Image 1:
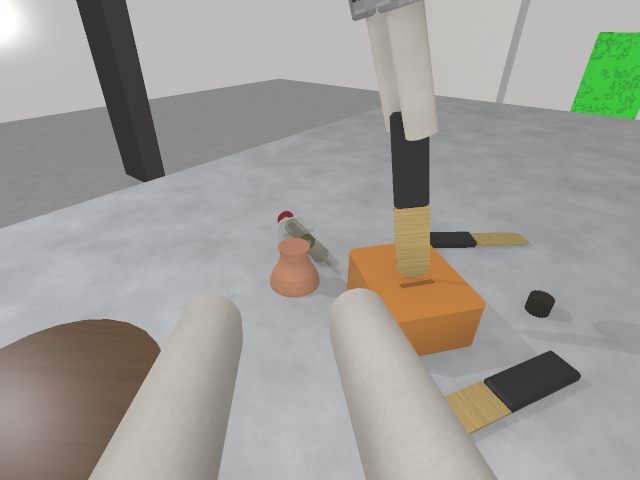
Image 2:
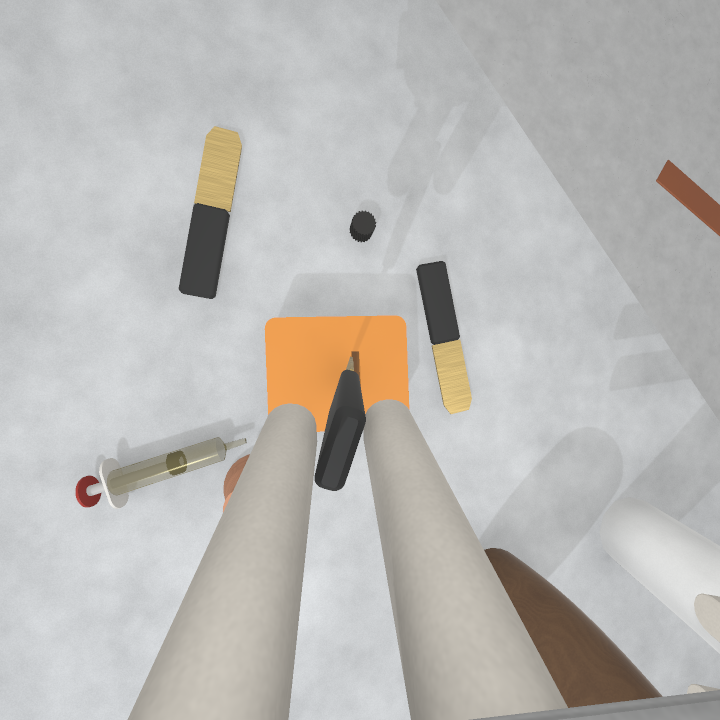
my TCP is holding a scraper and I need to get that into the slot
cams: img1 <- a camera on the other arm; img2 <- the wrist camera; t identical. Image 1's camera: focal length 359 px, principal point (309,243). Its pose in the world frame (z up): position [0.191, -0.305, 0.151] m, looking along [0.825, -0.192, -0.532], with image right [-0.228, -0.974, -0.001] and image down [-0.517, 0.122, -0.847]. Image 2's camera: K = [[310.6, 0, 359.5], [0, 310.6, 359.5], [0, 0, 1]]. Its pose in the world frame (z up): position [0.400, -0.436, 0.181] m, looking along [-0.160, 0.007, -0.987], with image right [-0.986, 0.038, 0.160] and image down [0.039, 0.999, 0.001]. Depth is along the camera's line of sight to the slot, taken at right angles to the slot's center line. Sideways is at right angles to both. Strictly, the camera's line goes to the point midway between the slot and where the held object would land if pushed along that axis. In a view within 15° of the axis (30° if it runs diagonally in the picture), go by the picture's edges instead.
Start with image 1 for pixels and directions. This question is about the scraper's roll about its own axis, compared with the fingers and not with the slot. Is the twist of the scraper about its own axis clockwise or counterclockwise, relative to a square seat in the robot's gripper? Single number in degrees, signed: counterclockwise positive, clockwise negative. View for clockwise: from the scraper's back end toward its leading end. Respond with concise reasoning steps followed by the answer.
Across its leading end, its midline runs from (402,276) to (424,275)
Square in the fingers, that would run from (403,278) to (422,273)
So it's rolled about 19° clockwise
Final answer: -19

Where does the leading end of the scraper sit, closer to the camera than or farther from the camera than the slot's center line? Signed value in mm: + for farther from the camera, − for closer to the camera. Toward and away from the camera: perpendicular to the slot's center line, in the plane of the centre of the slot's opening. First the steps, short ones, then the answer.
Leading end at (413,276), slot at (417,283)
Gap along the axis ≈ 1.3 mm
Pushed straight in, it lands at (412,277)
Its miss has a component of 4.5 px farther from the camera
Scale that way ≈ 0.81 px/mm
Offset = 4.5 / 0.81 = 5.6 mm
Final answer: 5.6

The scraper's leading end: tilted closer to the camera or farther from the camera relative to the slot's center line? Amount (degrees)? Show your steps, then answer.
If it were straight, the scraper would be seen about 54° from end-on
It's seen about 57° from end-on
Its back end leans 57 - 54 = 3° farther from the camera, so its leading end points closer to the camera
Final answer: closer, 3°

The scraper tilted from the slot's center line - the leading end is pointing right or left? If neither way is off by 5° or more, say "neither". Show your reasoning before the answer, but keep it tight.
Leading end at (413,276)
50 mm back along its center line: (411,213)
If it were straight, that would be at (424,215)
The difference has a component of 13.5 px left
At about 1.56 px/mm, that's 13.5 / 1.56 = 8.7 mm
Its back end leans asin(8.7 / 50) = 10° that way, so its leading end points right
Final answer: right

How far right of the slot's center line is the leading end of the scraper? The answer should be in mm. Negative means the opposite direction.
-3.7

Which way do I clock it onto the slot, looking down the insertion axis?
Counterclockwise
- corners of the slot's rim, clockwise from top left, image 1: (398,283), (432,278), (435,282), (401,287)
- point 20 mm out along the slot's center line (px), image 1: (421,260)
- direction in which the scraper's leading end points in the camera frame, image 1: [0.15, 0.89, 0.44]
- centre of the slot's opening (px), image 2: (356,372)
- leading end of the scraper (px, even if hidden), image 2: (345,373)
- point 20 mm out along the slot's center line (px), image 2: (361,374)
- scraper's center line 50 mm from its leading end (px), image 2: (344,391)
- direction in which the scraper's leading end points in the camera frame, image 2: [-0.03, -0.13, 0.99]
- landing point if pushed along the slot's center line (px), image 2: (345,373)

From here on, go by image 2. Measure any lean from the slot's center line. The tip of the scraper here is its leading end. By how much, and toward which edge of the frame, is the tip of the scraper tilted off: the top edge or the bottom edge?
7° toward the top edge
